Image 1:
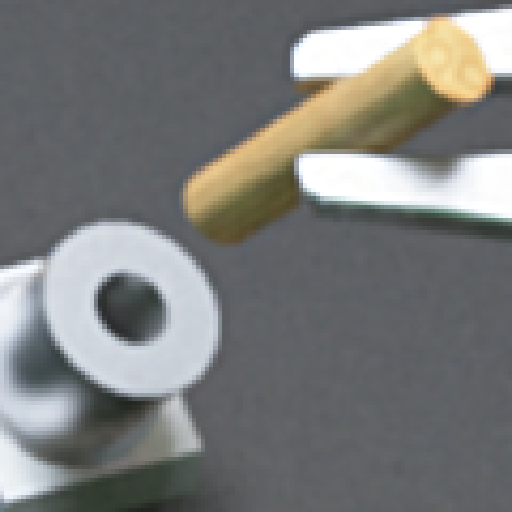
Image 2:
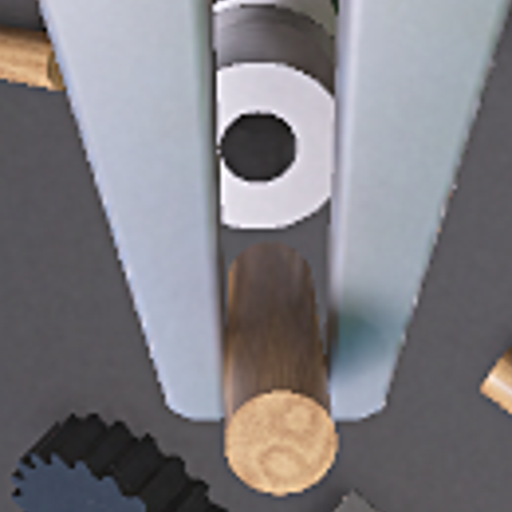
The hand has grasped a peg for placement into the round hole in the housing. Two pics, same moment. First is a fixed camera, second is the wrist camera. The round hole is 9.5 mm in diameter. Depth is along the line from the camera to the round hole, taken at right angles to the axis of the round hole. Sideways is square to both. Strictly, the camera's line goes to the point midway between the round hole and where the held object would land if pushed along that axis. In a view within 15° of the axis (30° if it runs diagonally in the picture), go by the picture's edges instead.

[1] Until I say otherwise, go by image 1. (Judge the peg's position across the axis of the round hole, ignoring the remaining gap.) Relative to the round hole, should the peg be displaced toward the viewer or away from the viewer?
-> Away from the viewer
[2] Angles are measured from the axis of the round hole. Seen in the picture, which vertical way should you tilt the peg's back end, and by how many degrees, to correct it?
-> Up, 6°
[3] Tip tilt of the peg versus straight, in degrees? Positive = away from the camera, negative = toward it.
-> -5°
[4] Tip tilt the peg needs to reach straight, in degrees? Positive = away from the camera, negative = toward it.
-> +5°
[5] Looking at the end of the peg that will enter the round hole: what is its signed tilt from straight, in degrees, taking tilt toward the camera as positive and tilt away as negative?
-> 5°
